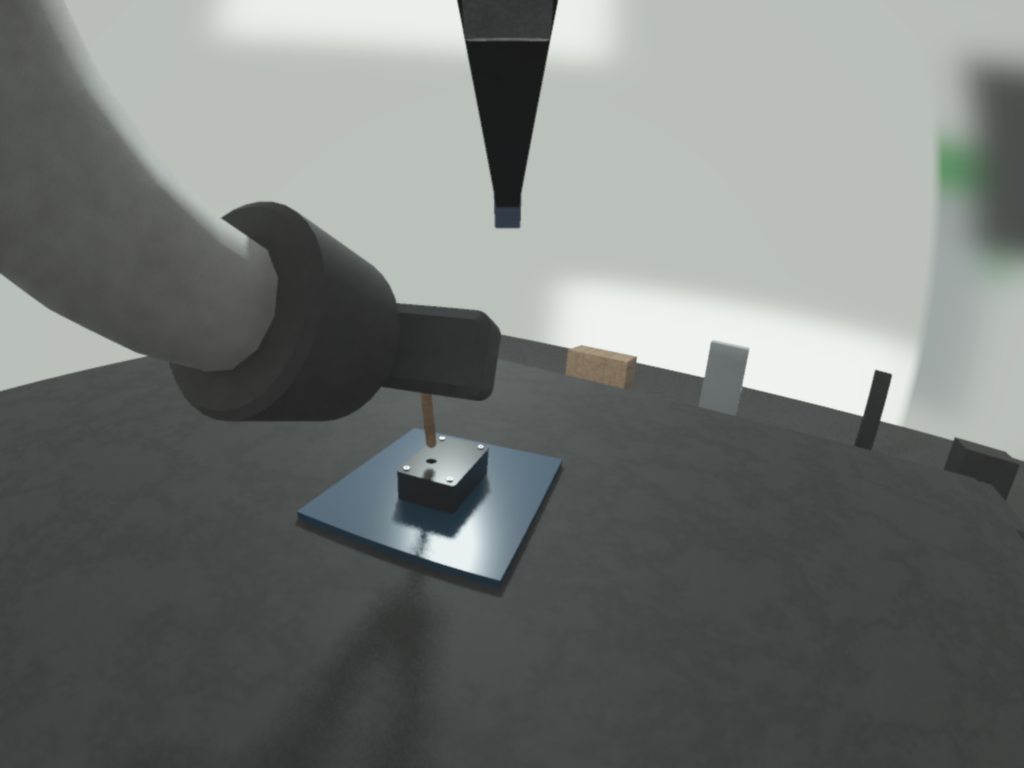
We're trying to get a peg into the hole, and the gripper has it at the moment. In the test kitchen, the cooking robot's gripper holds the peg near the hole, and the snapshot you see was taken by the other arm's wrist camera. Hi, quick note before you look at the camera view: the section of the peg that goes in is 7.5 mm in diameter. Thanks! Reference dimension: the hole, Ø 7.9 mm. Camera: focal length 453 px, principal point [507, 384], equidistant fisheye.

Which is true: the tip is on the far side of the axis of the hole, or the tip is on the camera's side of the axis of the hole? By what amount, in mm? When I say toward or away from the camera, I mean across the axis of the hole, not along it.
0.6 mm to the far side
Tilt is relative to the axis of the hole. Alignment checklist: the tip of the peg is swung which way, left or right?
right
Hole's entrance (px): [431, 461]
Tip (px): [431, 447]
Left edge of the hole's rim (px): [425, 461]
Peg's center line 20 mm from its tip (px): [428, 419]
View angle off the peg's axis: 69 degrees
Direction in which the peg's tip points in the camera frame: [0.05, 0.97, 0.23]
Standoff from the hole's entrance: 10.4 mm
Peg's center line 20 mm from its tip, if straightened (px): [432, 420]
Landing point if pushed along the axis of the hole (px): [431, 460]
